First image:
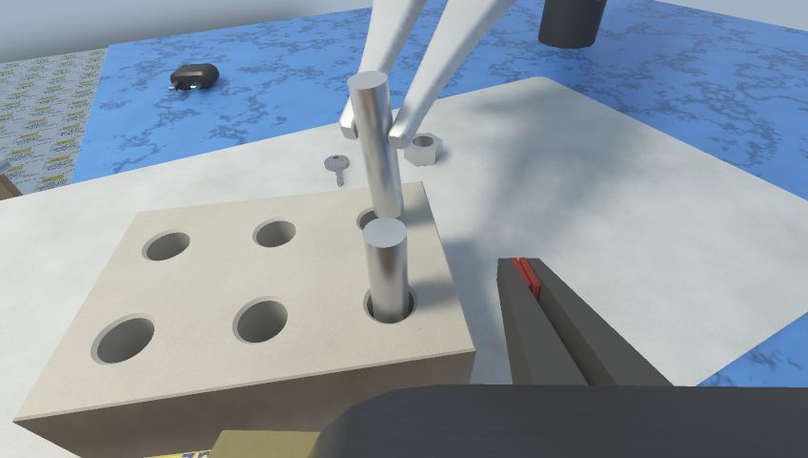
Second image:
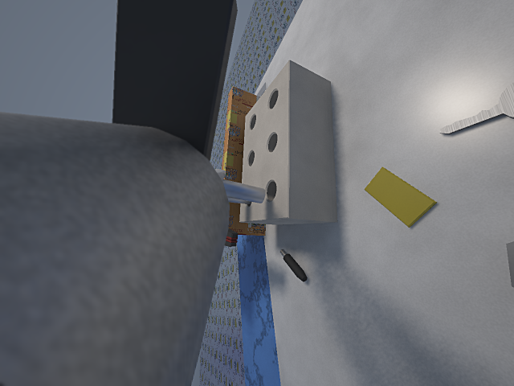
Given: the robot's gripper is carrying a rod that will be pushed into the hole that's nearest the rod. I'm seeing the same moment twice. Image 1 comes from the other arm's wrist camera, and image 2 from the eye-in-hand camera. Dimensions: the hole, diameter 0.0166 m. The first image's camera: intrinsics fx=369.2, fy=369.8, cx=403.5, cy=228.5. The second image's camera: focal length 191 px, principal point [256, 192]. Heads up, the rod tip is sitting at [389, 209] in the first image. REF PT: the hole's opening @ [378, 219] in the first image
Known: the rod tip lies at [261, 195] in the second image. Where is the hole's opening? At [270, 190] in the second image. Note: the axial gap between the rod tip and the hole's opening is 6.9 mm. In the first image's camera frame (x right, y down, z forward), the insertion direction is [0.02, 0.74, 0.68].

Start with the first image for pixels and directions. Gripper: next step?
Swing the rod's tail end 4° right and 3° away from the camera, pivoting on its tip. Shift the rod 5.0 mm left and 1.9 mm away from the camera. Then slide it straight in.
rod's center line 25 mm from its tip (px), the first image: [380, 159]
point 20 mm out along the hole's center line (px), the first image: [374, 181]
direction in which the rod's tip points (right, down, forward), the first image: [0.10, 0.69, 0.72]
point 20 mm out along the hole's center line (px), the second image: [248, 187]
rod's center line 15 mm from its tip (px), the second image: [245, 192]
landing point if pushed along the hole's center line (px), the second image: [269, 196]
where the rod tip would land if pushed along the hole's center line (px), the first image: [390, 221]

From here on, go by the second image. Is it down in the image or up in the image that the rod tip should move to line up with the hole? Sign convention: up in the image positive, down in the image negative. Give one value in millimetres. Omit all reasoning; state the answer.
5.2

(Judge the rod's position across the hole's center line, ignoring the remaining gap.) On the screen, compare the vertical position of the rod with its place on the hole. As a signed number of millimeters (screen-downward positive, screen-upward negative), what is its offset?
+5.2 mm
